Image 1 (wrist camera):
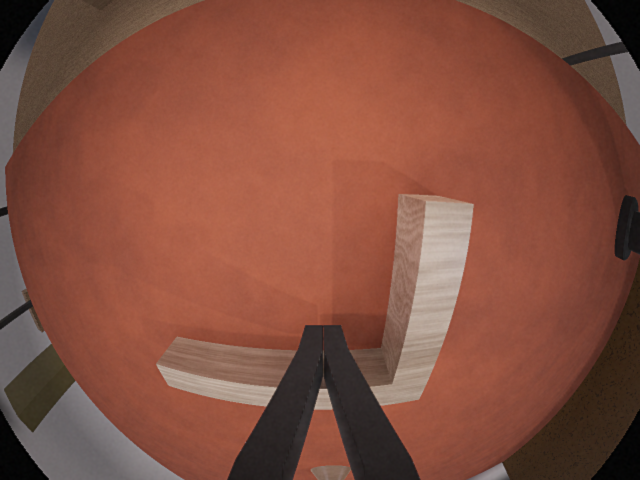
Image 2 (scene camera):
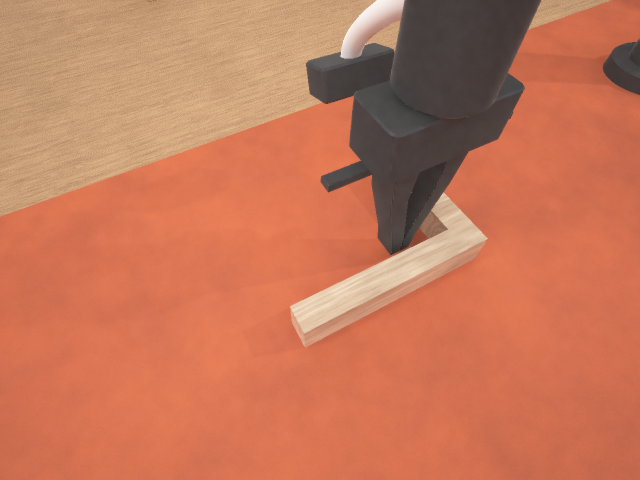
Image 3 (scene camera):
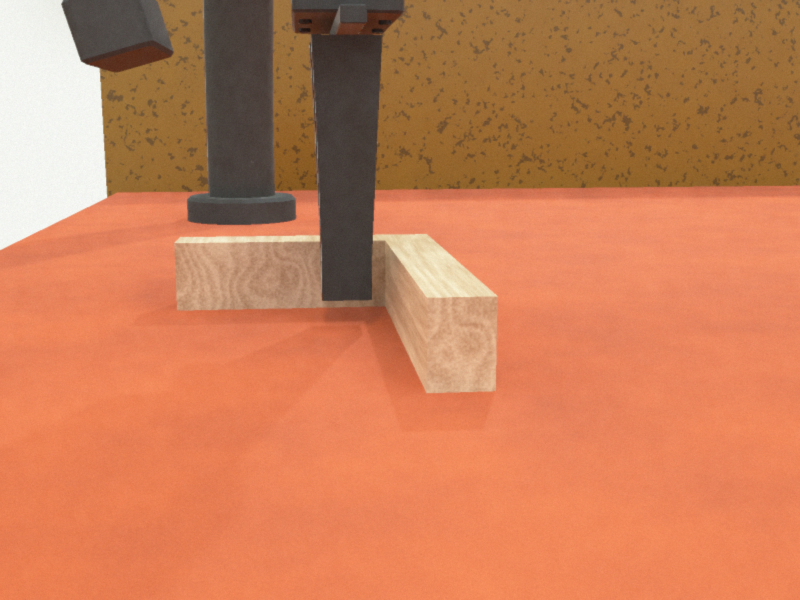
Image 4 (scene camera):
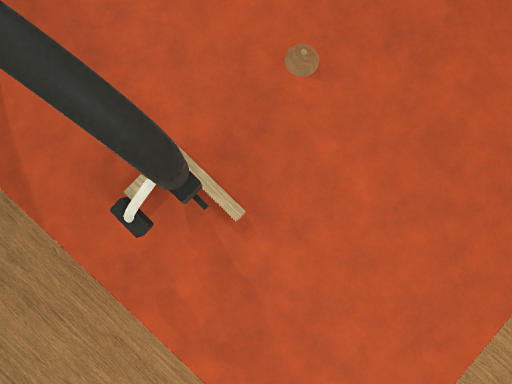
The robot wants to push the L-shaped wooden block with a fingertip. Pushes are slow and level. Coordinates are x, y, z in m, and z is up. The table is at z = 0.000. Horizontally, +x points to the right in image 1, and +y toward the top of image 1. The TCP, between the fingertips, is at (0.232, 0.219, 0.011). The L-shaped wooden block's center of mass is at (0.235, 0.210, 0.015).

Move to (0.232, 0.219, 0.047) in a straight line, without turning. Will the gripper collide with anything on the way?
No.
